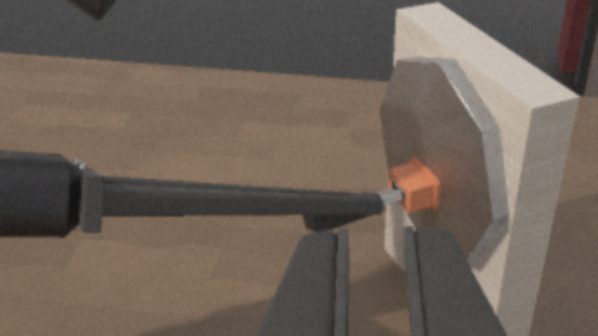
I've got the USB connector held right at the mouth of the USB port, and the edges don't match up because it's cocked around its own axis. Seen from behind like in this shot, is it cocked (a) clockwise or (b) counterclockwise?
b
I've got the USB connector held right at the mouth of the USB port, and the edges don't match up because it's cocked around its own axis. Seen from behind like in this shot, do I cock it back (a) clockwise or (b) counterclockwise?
a
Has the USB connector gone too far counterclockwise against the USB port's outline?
Yes
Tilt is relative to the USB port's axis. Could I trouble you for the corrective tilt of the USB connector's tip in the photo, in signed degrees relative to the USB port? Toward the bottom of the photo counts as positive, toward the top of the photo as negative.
+2°
